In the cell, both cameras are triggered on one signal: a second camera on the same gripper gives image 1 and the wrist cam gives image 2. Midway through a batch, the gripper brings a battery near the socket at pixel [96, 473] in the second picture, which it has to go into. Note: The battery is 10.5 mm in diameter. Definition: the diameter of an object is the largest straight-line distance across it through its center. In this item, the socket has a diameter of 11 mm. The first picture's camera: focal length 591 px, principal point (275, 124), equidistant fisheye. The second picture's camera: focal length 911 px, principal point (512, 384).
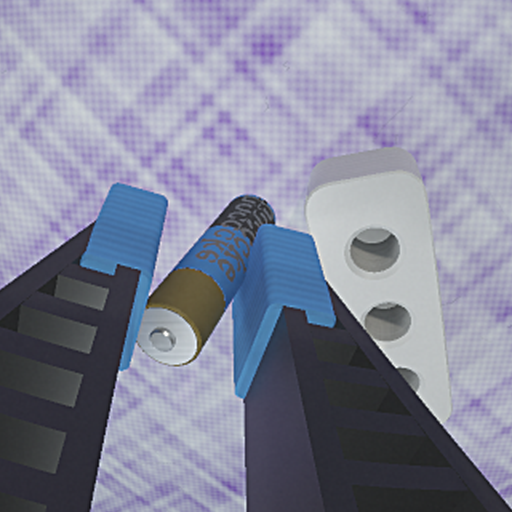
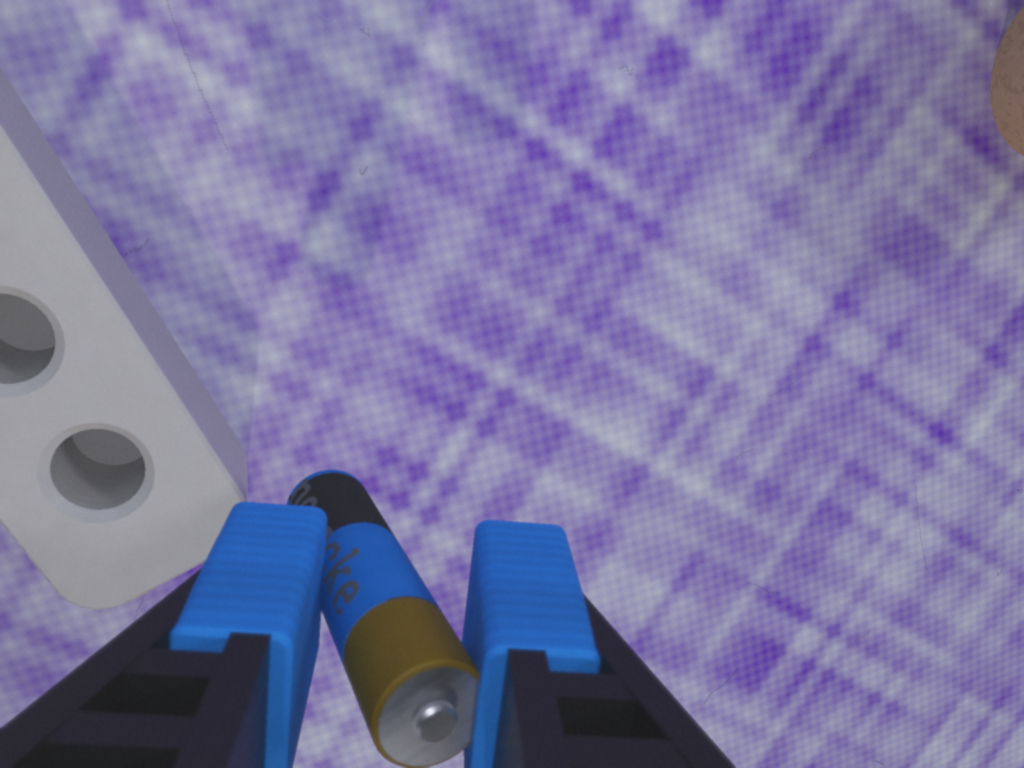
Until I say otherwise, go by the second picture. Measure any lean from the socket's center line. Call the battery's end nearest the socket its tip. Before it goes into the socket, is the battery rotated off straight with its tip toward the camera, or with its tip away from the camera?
It's rotated with its tip away from the camera.

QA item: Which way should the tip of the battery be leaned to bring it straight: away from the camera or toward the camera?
The tip should be leaned 2° toward the camera.

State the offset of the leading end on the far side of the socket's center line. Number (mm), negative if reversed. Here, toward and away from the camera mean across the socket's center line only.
0.4
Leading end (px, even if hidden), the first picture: (251, 217)
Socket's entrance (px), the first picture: (375, 253)
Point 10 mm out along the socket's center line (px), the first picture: (377, 275)
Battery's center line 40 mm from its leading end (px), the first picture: (175, 322)
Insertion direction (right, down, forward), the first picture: [0.12, -0.25, 0.96]
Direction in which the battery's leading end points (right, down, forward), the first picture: [0.23, -0.23, 0.94]
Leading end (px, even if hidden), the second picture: (326, 507)
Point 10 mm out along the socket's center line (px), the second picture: (83, 508)
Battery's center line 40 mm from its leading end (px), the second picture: (419, 689)
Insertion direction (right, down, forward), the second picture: [-0.27, -0.30, 0.91]
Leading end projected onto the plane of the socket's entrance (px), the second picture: (322, 484)
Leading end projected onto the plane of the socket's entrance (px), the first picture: (256, 204)

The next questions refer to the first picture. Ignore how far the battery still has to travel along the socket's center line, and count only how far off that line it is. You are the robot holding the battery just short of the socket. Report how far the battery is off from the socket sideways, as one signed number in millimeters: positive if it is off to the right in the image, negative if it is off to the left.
-26.5 mm

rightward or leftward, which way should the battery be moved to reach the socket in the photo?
rightward
